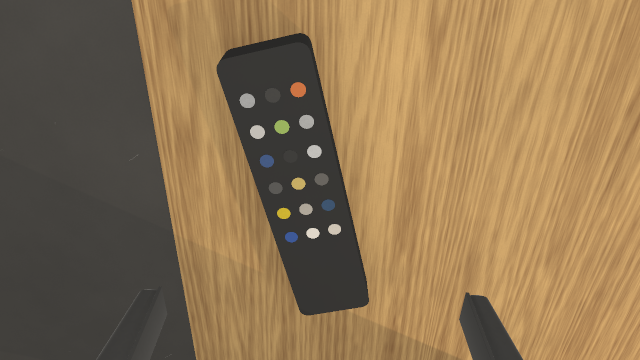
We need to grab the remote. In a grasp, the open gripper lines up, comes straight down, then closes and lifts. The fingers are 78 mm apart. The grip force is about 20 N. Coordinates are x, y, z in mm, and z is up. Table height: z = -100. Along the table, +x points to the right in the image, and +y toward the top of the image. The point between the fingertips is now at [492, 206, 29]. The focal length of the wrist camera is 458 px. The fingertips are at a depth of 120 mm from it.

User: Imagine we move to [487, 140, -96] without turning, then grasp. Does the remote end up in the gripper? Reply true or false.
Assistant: true

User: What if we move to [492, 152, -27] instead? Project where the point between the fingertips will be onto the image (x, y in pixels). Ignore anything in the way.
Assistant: [316, 298]

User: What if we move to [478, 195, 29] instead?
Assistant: [262, 331]

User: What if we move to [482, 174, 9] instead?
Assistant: [286, 329]
